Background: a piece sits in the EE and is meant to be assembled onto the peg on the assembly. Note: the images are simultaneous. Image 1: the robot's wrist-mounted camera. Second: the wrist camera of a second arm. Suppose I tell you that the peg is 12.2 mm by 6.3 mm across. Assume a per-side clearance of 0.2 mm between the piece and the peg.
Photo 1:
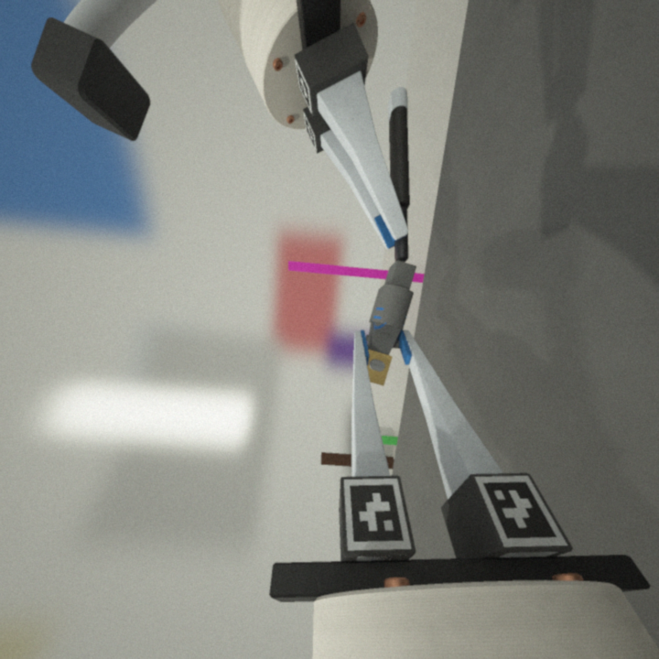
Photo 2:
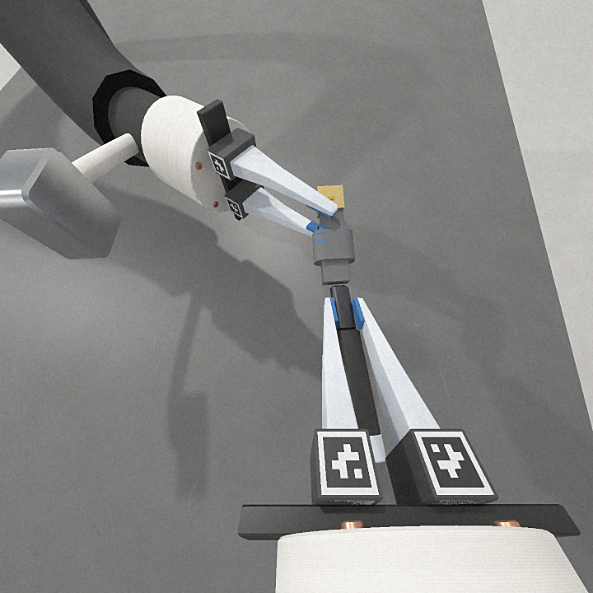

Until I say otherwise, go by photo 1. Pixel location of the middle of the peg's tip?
(401, 263)
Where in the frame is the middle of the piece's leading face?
(402, 266)
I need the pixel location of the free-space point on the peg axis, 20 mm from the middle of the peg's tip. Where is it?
(402, 298)
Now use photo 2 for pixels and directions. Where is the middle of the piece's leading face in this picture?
(335, 283)
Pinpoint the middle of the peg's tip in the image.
(338, 286)
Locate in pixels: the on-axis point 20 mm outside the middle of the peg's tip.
(334, 261)
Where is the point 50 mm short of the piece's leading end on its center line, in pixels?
(330, 212)
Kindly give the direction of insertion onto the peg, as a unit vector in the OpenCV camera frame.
[0.08, 0.90, -0.43]
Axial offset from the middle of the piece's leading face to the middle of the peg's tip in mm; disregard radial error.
3 mm
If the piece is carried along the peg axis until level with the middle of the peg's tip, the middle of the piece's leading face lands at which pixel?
(336, 286)
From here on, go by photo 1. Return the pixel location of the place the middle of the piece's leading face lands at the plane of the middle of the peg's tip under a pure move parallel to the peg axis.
(402, 262)
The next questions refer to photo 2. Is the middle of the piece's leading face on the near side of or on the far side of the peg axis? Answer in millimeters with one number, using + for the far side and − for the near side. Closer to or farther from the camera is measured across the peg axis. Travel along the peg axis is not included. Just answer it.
0
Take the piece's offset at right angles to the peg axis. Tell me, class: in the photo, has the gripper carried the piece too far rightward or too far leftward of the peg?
It has carried it too far leftward.
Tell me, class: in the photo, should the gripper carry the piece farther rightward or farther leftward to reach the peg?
It should carry it farther rightward.
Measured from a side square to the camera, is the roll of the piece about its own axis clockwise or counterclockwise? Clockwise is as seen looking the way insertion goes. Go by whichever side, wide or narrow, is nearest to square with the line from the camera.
counterclockwise
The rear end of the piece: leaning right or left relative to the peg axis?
right
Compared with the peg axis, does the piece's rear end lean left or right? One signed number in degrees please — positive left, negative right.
-5.3
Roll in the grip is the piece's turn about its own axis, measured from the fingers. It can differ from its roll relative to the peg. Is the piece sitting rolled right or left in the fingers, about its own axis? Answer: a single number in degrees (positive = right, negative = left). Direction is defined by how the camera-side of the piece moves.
0.3
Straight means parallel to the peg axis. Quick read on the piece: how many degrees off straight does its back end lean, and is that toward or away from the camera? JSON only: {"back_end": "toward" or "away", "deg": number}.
{"back_end": "toward", "deg": 16.9}
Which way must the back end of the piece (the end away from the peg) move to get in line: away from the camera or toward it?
Away from the camera
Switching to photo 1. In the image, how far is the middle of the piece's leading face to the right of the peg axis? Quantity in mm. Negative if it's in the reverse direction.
0
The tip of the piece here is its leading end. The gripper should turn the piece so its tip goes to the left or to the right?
So the tip goes to the left.
